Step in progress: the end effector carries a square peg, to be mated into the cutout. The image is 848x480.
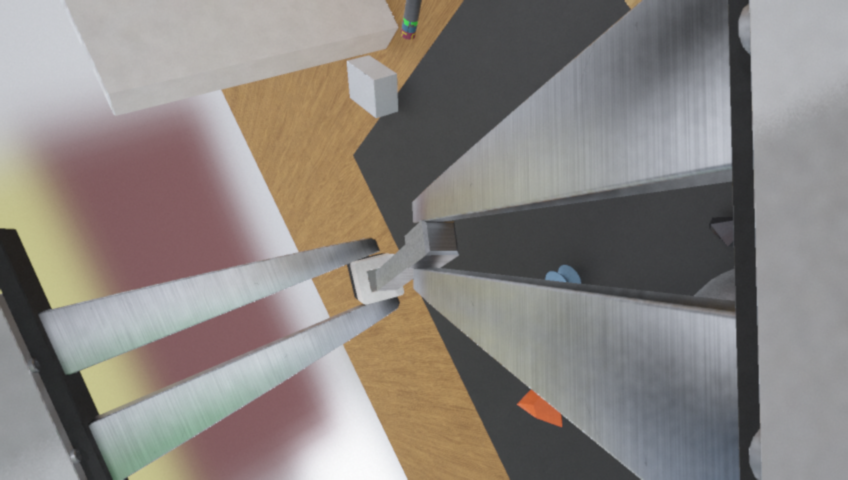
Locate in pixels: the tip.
(386, 280)
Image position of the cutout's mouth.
(379, 279)
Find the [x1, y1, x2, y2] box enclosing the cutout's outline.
[366, 265, 392, 292]
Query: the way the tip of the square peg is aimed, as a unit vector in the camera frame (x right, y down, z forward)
[-0.39, 0.32, 0.86]
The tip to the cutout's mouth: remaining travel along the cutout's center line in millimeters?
Unclear from nearly end-on: roughly 0 to 15 mm. A look from the side would settle it.
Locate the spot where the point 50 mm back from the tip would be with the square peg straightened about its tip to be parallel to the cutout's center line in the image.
(422, 292)
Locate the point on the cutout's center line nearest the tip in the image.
(385, 280)
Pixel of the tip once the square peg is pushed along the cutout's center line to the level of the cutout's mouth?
(380, 279)
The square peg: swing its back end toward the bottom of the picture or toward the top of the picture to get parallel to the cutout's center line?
Down
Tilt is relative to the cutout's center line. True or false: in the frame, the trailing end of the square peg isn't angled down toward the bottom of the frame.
True
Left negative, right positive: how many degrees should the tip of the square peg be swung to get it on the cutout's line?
6°
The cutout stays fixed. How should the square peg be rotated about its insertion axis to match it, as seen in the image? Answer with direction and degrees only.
counterclockwise 12 degrees
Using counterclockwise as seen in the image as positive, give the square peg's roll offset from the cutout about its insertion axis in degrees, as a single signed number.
-12
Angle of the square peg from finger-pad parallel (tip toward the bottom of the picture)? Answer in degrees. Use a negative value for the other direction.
+17
